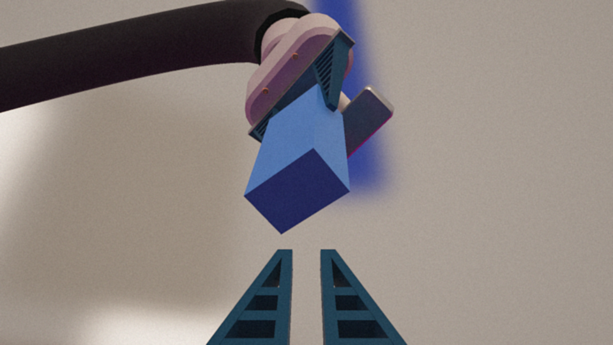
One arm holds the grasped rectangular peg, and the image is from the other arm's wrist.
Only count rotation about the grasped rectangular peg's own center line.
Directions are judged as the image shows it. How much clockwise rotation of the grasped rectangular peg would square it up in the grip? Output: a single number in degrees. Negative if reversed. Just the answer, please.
-11

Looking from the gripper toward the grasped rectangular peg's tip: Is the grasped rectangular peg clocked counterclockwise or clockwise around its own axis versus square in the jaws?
Counterclockwise
